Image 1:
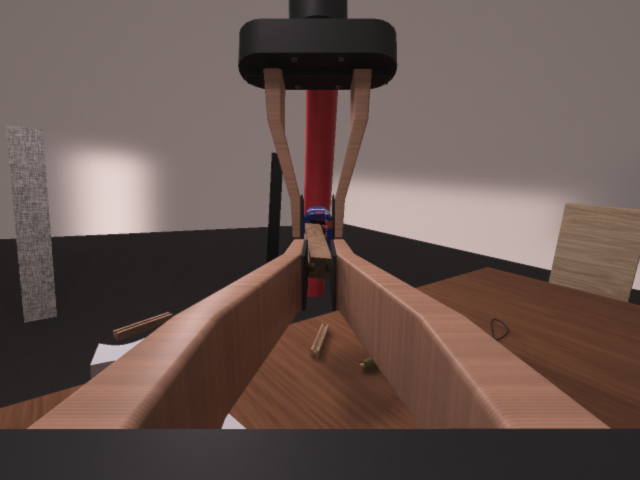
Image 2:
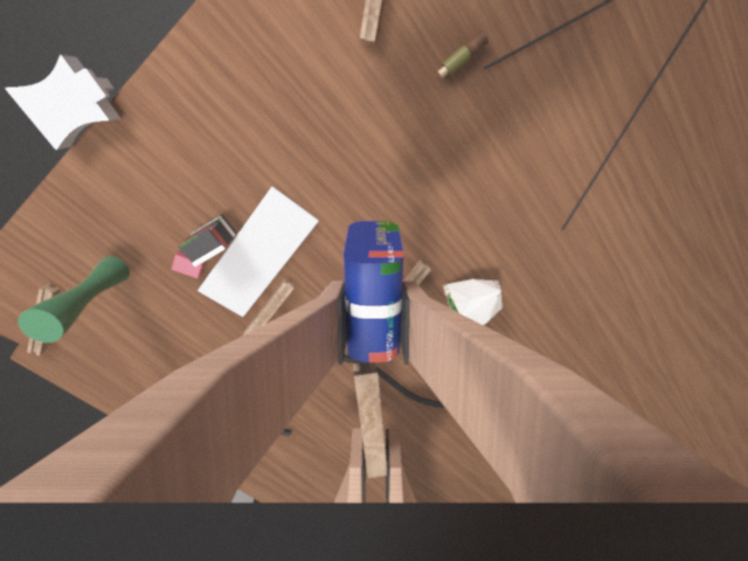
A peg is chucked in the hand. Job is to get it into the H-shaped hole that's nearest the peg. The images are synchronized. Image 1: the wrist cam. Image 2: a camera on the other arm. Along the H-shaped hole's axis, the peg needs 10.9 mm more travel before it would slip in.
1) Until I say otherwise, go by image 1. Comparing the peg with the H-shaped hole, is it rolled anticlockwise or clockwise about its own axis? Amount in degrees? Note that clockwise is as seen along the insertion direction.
6° clockwise
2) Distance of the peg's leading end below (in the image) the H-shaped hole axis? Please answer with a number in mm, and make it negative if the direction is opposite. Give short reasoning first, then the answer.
Tip at [311, 230], H-shaped hole at [317, 227]
Gap along the axis ≈ 10.9 mm
Pushed straight in, it lands at [312, 228]
Its miss has a component of 0.2 px toward the bottom of the picture
Scale that way ≈ 1.39 px/mm
Offset = 0.2 / 1.39 = 0.1 mm
Final answer: 0.1
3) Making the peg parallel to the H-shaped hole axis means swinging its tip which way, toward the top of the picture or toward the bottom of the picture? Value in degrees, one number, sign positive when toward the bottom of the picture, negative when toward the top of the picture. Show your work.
Tip at [311, 230]
50 mm back along its center line: [317, 253]
If it were straight, that would be at [309, 247]
The difference has a component of 5.4 px toward the bottom of the picture
At about 1.87 px/mm, that's 5.4 / 1.87 = 2.9 mm
Its rear end leans asin(2.9 / 50) = 3° that way, so its tip points toward the top of the picture
Final answer: 3
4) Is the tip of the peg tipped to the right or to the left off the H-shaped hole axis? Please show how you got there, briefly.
Tip at [311, 230]
50 mm back along its center line: [317, 253]
If it were straight, that would be at [309, 247]
The difference has a component of 7.2 px to the right
At about 1.92 px/mm, that's 7.2 / 1.92 = 3.8 mm
Its rear end leans asin(3.8 / 50) = 4° that way, so its tip points to the left
Final answer: Left
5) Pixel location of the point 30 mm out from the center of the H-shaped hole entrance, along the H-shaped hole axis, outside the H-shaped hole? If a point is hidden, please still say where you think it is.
[317, 236]
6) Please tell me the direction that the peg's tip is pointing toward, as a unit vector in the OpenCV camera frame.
[-0.08, -0.24, 0.97]
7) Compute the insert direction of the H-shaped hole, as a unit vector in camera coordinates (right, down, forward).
[0.00, -0.19, 0.98]
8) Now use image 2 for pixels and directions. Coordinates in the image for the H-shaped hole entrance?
[373, 346]
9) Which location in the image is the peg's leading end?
[364, 366]
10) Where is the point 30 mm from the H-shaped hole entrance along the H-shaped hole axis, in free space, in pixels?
[373, 399]
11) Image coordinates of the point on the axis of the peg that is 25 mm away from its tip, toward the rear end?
[369, 406]
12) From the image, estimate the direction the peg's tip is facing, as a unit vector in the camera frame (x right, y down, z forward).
[-0.07, -0.86, -0.50]
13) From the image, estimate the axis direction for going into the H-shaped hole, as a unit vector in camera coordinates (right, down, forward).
[0.00, -0.89, -0.45]
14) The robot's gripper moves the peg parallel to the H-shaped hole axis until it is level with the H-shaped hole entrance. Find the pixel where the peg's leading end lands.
[364, 345]
